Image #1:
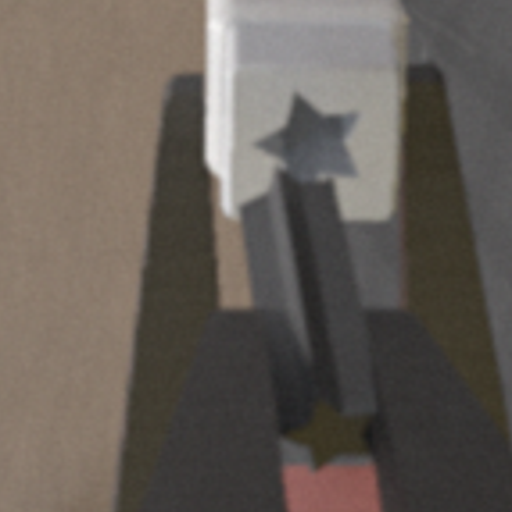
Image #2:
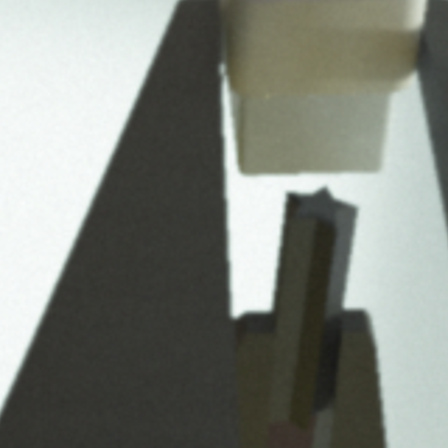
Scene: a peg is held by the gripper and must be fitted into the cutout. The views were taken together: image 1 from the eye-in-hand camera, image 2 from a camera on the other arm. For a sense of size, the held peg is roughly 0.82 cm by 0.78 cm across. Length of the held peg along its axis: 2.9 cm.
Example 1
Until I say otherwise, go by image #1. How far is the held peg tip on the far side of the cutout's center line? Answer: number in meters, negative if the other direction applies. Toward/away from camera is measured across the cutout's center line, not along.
0.001

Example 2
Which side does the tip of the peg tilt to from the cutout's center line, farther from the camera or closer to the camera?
closer

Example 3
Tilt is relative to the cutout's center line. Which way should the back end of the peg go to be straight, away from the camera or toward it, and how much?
Toward the camera, 12 degrees.

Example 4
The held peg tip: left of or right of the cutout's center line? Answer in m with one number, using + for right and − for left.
-0.002

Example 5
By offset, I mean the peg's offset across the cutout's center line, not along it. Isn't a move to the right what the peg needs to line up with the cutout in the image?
Yes

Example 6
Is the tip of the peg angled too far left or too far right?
Too far left

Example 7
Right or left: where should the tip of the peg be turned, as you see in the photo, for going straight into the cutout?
right
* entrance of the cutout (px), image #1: (312, 144)
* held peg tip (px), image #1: (289, 201)
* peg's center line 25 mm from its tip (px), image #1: (325, 395)
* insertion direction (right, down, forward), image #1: [0.03, -0.39, 0.92]
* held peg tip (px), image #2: (320, 202)
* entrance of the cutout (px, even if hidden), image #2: (303, 125)
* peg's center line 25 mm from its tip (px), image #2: (295, 380)
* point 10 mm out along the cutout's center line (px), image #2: (298, 191)
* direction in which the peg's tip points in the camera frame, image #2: [0.07, -0.89, -0.45]
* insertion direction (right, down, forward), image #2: [0.00, -0.78, -0.63]
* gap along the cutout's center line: 0.011 m
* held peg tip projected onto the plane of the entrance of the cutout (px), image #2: (327, 130)
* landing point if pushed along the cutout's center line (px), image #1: (285, 153)
